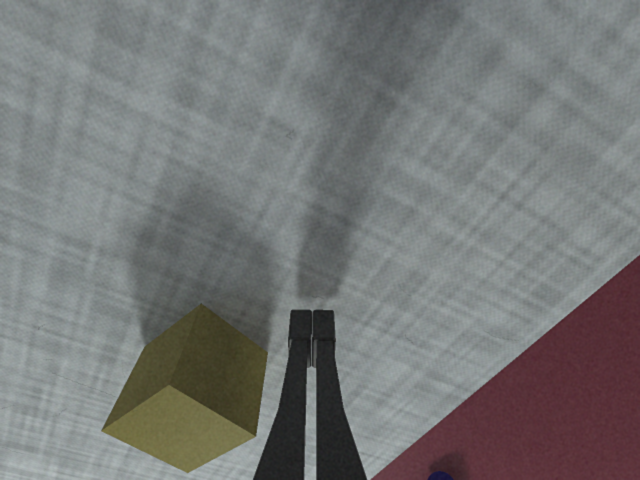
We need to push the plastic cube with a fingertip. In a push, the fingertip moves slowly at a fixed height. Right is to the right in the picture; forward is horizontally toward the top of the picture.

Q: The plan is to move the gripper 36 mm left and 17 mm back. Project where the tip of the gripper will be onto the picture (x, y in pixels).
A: (219, 355)

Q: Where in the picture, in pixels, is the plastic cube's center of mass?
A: (194, 387)

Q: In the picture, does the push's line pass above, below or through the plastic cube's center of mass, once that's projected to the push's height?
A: Through it

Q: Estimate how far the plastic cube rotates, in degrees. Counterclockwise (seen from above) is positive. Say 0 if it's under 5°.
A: 0
